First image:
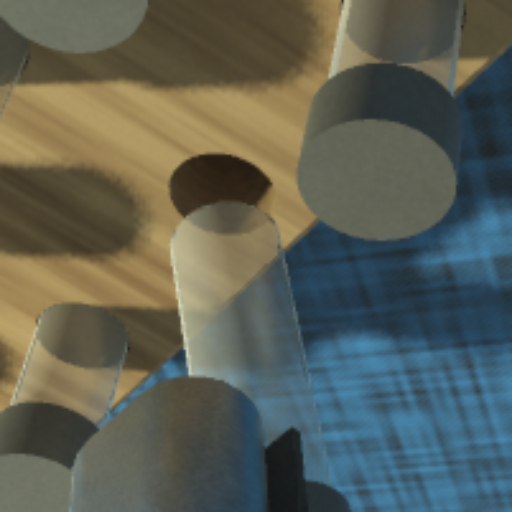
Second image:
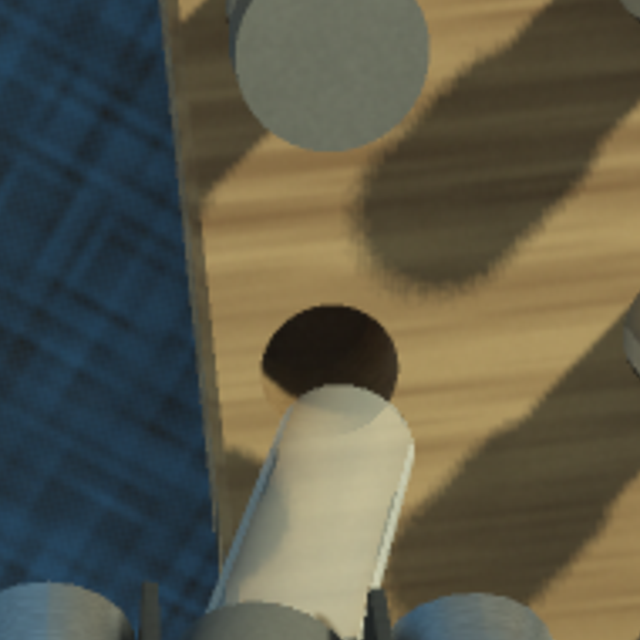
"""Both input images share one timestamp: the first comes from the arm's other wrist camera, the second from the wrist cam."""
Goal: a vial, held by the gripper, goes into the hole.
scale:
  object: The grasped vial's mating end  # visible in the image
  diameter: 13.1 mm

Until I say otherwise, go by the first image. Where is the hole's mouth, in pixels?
(222, 195)

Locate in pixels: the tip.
(223, 236)

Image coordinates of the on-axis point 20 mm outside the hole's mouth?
(193, 309)

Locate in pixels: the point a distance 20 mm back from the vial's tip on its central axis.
(247, 366)

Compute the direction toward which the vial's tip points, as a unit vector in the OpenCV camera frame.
[-0.12, -0.78, 0.61]

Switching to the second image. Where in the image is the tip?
(346, 442)

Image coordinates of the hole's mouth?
(329, 371)

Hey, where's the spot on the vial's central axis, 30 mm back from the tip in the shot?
(290, 612)

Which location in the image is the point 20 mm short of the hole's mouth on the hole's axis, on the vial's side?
(353, 439)

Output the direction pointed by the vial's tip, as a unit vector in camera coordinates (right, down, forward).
[0.23, -0.49, 0.84]

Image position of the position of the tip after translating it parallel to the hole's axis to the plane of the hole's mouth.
(334, 406)

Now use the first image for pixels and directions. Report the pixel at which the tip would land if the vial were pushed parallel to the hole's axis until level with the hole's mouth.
(237, 177)

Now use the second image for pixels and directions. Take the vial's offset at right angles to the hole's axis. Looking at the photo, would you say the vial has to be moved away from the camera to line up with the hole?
No

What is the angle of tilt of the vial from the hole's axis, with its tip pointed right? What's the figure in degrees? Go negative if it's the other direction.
17

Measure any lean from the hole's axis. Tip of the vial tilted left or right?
Right

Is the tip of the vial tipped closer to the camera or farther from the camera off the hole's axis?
closer

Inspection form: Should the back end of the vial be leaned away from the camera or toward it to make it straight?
The back end should be leaned 3° toward the camera.
